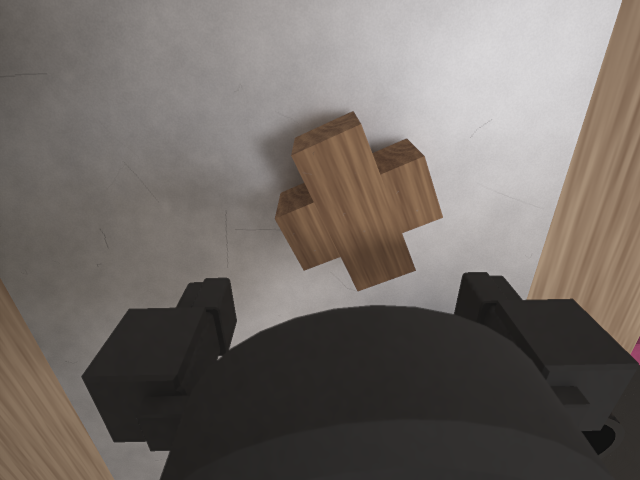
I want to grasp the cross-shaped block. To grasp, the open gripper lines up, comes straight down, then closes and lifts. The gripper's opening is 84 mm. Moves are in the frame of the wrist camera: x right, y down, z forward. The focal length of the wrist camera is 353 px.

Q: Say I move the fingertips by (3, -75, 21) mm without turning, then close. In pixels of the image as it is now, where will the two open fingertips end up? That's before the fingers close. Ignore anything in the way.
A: (251, 119) and (444, 115)

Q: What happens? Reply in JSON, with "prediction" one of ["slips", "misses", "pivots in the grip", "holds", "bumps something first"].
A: {"prediction": "holds"}
